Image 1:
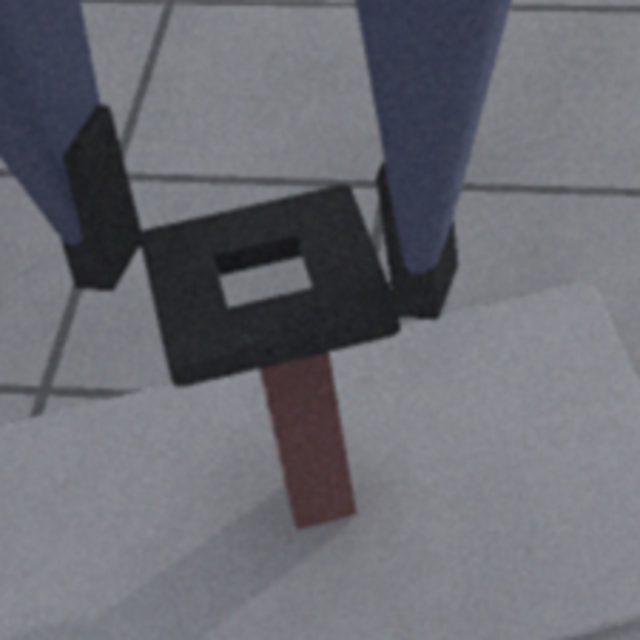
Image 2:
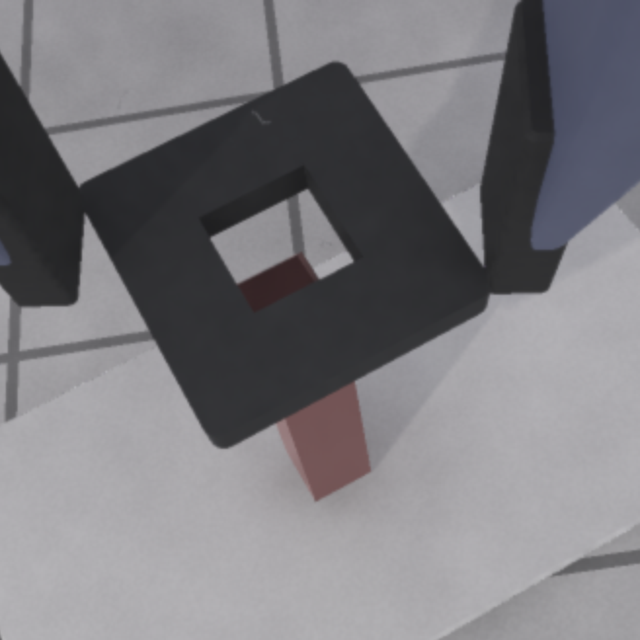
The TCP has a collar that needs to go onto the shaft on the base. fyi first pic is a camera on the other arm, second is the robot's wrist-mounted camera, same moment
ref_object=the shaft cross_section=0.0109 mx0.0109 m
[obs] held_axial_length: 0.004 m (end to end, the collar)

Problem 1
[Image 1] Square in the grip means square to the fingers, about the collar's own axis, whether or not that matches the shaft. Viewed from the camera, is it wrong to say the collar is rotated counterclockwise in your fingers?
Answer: No
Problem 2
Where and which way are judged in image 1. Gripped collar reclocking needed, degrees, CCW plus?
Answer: -28°
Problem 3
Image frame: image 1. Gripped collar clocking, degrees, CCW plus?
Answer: +28°
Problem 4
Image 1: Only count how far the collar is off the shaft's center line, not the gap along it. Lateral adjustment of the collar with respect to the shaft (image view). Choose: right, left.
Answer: Right
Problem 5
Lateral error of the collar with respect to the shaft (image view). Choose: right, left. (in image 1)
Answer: Left
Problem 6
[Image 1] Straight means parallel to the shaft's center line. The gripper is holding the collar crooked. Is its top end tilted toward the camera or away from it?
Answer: away
